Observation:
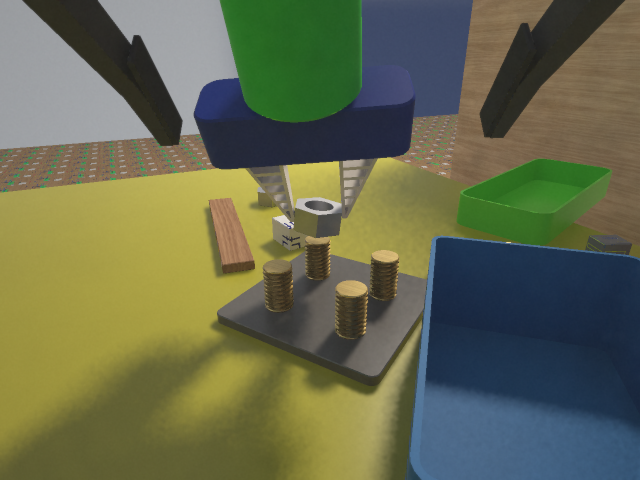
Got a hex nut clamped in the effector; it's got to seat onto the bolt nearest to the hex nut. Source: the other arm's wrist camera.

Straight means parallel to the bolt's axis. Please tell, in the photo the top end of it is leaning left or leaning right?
right
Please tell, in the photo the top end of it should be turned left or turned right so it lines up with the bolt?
left
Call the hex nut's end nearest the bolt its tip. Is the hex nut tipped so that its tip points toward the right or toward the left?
Its tip points toward the left.
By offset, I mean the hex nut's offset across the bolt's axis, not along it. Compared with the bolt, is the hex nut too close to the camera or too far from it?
Too close
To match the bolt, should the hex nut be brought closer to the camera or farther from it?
Farther
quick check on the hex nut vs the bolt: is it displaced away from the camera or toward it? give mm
toward the camera, 10.3 mm
